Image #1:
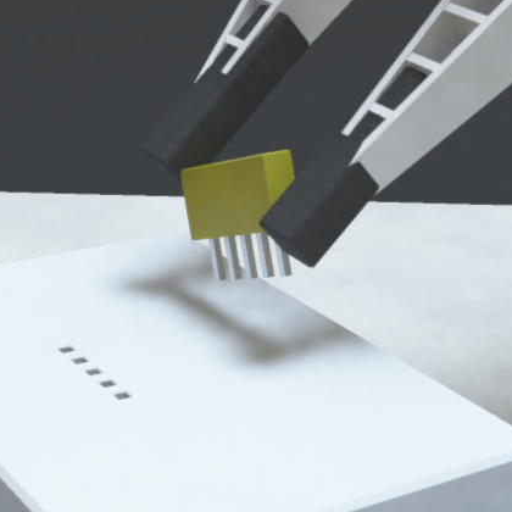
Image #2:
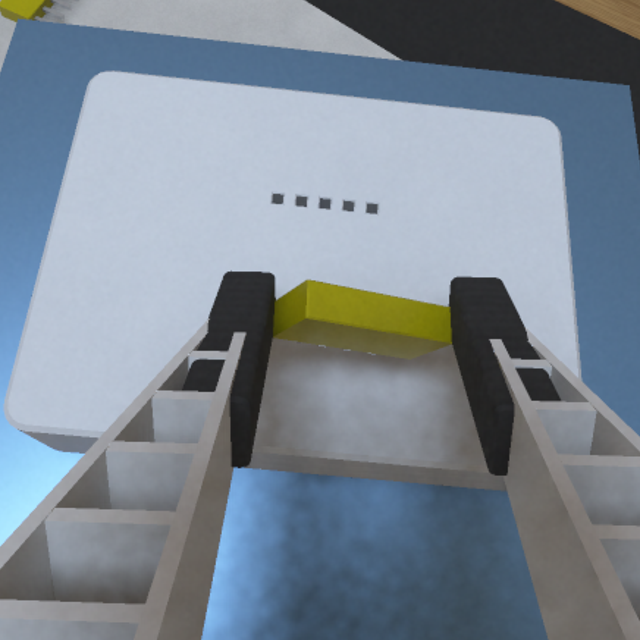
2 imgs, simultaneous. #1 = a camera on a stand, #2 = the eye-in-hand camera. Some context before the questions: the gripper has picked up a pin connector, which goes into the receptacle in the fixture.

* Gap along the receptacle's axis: 10.9 mm
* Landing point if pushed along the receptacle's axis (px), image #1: [249, 332]
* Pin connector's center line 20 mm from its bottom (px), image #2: [378, 314]
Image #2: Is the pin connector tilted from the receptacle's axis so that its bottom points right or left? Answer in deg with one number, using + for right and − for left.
-22
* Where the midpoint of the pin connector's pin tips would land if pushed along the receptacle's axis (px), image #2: [317, 357]
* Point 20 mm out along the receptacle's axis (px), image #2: [334, 156]
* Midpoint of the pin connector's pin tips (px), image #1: [252, 278]
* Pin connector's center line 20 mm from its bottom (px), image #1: [234, 169]
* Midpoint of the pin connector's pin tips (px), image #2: [321, 342]
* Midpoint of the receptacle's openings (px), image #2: [325, 203]
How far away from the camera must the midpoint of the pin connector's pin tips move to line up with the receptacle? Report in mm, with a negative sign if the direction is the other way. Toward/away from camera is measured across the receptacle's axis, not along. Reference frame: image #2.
+32.8
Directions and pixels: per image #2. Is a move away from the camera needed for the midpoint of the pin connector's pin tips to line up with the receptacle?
Yes
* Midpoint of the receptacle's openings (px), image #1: [93, 370]
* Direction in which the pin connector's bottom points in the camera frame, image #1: [0.17, 0.98, 0.04]
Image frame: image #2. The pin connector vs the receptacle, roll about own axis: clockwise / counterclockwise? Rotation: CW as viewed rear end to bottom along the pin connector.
Counterclockwise
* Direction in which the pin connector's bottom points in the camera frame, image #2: [-0.44, 0.37, 0.82]
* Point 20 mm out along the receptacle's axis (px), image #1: [94, 263]
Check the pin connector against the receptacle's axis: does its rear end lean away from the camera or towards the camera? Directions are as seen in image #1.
Away
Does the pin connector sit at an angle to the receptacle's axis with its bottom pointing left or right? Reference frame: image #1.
Right
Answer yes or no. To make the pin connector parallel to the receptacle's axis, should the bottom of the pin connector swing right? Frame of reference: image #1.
No
